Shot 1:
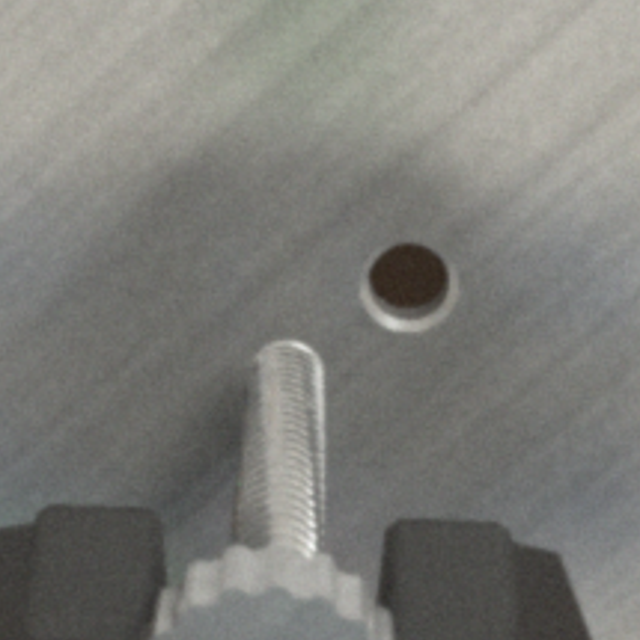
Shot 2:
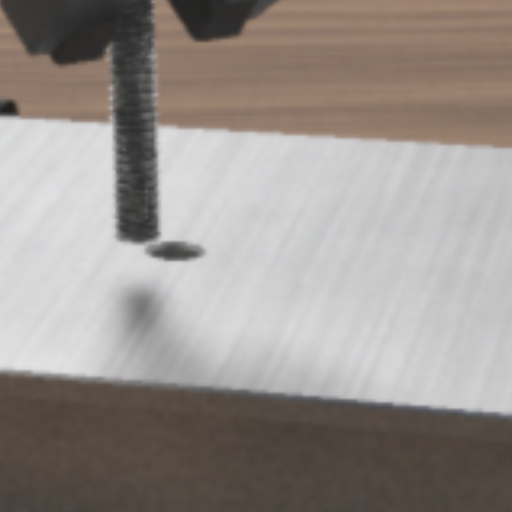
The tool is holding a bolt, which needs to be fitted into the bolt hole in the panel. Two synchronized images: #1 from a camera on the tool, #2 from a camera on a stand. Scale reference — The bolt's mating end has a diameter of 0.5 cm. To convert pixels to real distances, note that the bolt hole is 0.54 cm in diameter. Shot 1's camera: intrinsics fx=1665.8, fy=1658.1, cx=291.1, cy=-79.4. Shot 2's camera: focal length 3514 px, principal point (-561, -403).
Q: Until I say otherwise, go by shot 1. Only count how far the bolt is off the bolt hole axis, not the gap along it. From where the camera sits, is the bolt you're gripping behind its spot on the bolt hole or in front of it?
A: Behind
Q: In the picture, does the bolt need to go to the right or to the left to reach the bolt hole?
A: It needs to go to the right.
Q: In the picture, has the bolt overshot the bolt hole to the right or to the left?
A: It has overshot to the left.
